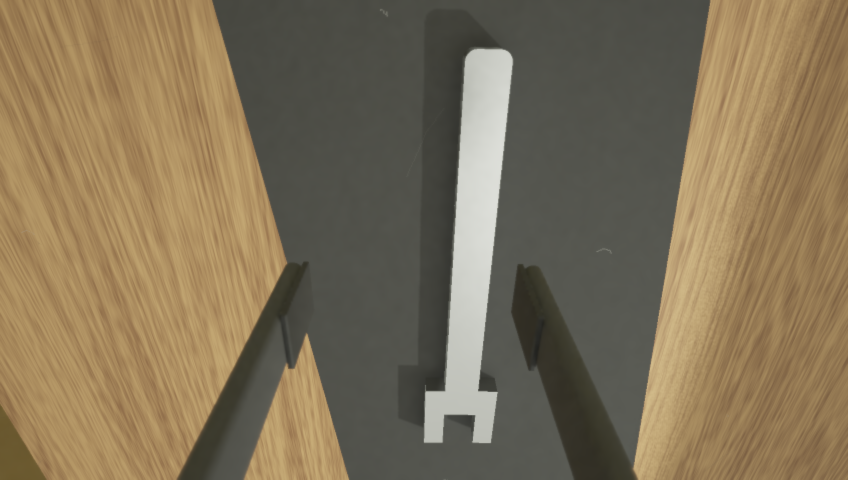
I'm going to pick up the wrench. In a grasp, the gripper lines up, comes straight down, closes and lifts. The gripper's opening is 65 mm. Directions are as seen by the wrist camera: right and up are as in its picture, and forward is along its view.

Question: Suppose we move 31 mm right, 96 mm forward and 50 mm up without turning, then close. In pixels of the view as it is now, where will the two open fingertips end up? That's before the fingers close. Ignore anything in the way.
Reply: [414, 173] and [535, 175]

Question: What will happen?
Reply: It swings in the fingers, since they grip too far from its center of mass.

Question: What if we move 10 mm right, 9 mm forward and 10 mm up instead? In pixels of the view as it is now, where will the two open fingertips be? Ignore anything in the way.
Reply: [347, 252] and [536, 255]

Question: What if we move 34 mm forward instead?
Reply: [333, 277] and [496, 279]

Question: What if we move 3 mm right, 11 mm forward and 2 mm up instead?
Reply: [328, 276] and [515, 279]

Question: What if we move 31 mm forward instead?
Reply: [331, 278] and [498, 280]

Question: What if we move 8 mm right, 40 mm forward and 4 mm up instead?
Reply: [355, 267] and [514, 269]

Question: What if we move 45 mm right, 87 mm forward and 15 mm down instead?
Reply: [442, 298] and [568, 300]

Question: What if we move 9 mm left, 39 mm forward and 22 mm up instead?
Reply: [313, 223] and [472, 225]

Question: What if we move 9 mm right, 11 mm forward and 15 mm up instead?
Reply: [346, 240] and [532, 242]
